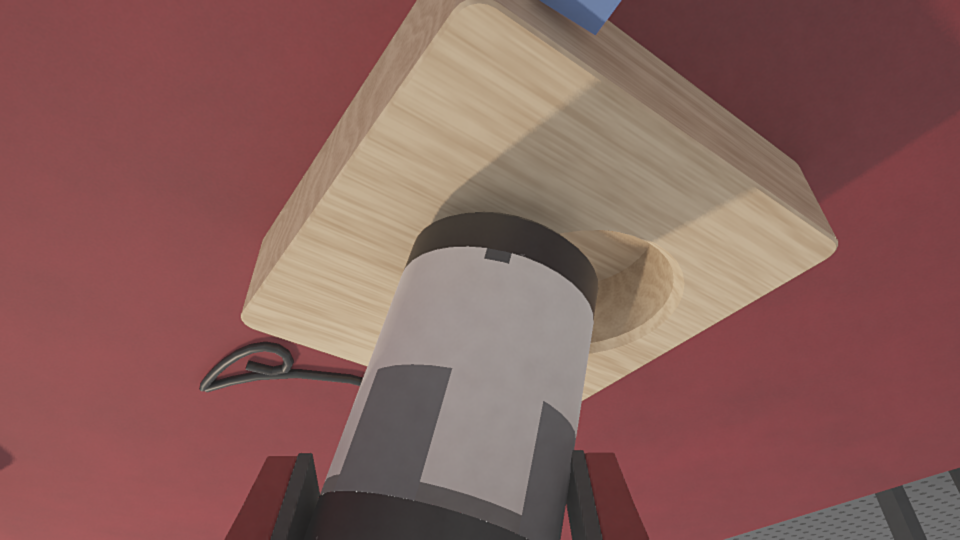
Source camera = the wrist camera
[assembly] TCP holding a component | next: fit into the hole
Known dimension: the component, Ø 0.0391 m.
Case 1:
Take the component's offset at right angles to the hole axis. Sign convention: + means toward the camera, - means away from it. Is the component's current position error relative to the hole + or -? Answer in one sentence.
The error is +.
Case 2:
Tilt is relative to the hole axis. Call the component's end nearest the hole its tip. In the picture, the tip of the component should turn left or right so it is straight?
left
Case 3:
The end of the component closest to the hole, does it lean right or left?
It leans right.
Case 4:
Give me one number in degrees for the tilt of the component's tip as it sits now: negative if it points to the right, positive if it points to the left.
-15°
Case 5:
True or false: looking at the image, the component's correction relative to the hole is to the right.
True
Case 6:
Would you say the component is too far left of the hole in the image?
Yes
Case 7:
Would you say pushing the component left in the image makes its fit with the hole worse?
Yes
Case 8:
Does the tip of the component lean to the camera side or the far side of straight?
It leans to the camera side, by 3°.
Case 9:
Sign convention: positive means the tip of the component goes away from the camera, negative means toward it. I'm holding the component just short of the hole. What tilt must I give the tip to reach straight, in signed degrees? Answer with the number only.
3
